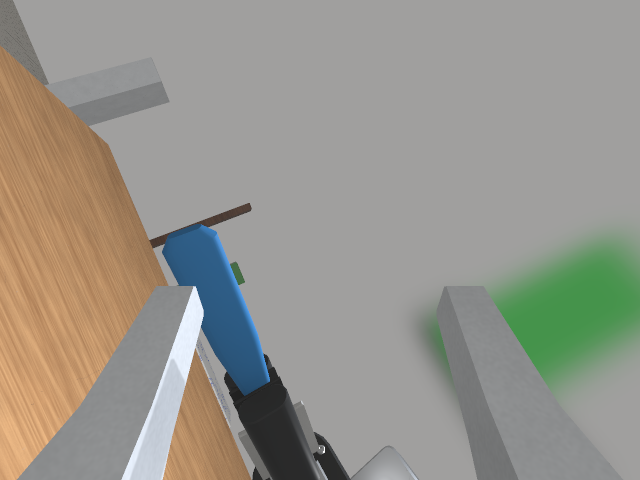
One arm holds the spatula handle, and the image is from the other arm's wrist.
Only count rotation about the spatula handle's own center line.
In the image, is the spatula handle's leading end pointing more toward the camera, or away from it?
toward
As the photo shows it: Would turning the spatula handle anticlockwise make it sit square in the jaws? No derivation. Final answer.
yes
